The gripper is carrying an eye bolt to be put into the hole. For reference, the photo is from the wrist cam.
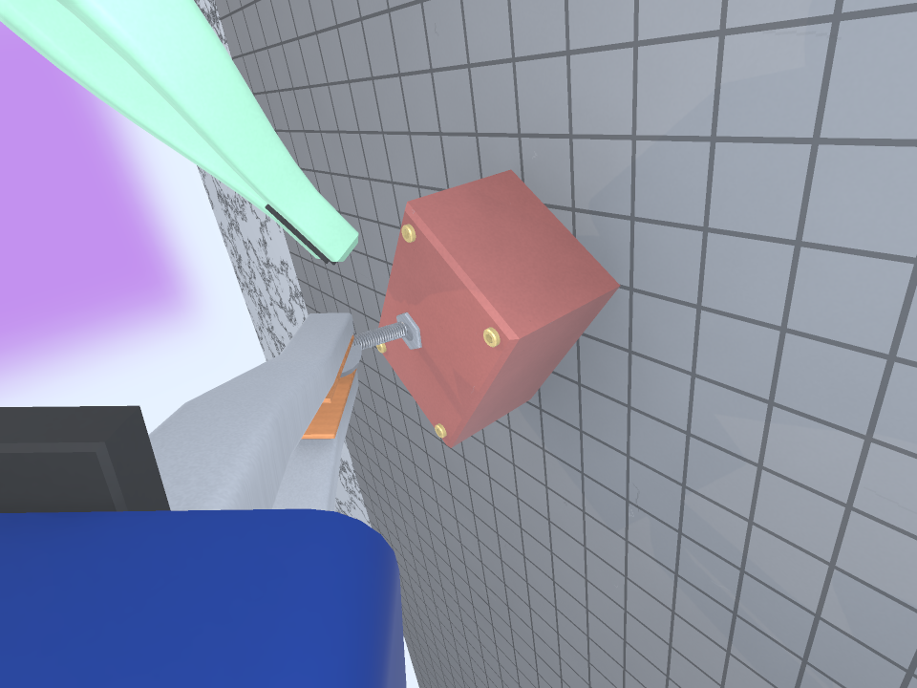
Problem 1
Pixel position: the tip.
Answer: (403, 329)
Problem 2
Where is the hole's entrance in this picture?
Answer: (407, 332)
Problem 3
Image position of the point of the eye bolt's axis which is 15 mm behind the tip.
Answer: (359, 342)
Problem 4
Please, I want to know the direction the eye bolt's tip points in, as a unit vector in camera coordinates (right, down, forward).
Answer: [0.78, -0.27, 0.57]
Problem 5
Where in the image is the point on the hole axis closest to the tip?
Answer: (405, 332)
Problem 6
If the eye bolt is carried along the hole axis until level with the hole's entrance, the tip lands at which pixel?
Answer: (404, 328)
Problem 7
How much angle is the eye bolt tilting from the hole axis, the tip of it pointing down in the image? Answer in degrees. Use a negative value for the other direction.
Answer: 6
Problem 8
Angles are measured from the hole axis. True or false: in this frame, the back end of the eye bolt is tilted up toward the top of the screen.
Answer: True
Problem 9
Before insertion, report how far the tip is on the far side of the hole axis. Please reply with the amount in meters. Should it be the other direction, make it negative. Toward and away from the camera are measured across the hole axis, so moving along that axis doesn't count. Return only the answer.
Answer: 0.0008
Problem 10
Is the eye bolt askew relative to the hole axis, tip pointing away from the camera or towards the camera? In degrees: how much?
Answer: away, 5°
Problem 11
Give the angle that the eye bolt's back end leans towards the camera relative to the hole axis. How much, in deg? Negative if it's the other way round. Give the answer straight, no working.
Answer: 5
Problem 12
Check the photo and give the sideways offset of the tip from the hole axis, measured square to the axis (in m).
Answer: 0.0016 m
